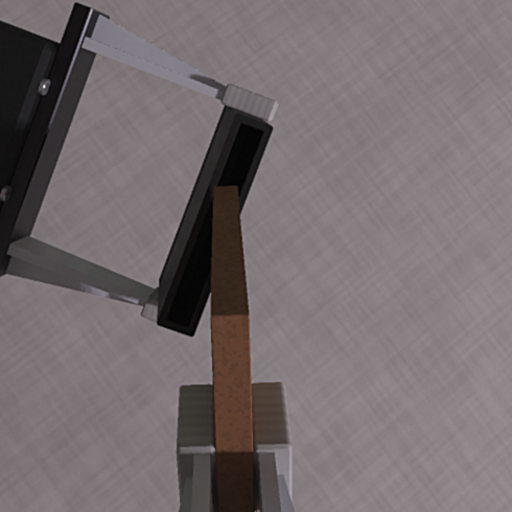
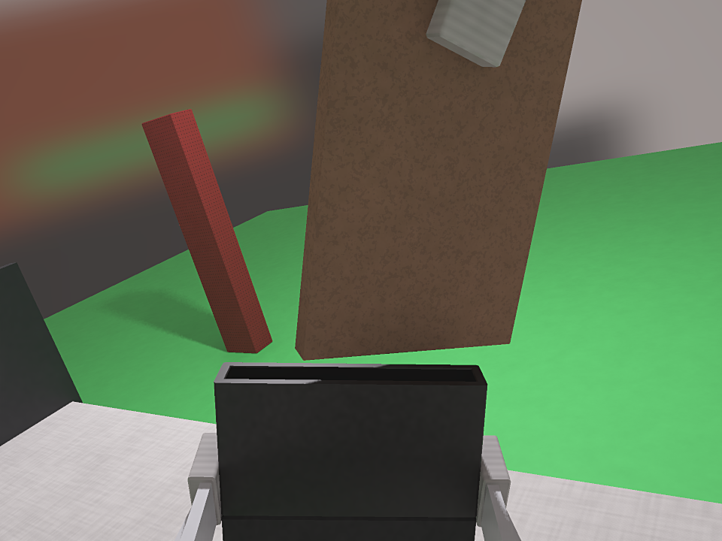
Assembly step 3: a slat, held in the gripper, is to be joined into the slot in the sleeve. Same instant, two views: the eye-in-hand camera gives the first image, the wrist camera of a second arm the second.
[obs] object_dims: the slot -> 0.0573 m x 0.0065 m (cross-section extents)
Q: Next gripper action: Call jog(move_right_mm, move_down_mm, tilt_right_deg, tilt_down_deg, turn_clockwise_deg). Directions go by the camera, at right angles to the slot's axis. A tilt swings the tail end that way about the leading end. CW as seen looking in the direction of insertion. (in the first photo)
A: jog(-3.7, -16.6, 3, -5, 23)
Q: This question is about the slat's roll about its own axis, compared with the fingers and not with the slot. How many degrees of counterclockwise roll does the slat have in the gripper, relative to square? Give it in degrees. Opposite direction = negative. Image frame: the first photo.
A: 0
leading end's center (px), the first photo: (228, 289)
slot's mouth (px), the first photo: (214, 226)
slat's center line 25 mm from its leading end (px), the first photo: (230, 327)
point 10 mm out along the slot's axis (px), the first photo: (216, 234)
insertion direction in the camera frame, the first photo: [-0.06, -0.10, 0.99]
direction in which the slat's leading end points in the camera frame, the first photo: [0.00, -0.18, 0.98]
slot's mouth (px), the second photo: (351, 373)
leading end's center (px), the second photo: (409, 346)
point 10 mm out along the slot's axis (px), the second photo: (351, 333)
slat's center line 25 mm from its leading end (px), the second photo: (424, 249)
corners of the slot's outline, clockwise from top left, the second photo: (230, 366), (471, 368), (476, 381), (224, 378)
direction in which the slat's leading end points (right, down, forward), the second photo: [-0.12, 0.95, 0.29]
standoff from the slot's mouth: 3 mm
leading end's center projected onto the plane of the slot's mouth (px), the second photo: (408, 357)
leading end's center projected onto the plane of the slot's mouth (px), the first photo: (228, 286)
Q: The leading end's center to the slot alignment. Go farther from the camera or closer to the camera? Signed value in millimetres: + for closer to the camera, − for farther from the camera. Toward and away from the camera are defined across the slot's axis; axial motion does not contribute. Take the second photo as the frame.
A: 10
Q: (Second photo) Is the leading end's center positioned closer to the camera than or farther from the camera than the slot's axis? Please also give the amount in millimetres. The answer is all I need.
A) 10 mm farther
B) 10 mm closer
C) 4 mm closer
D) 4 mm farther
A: A
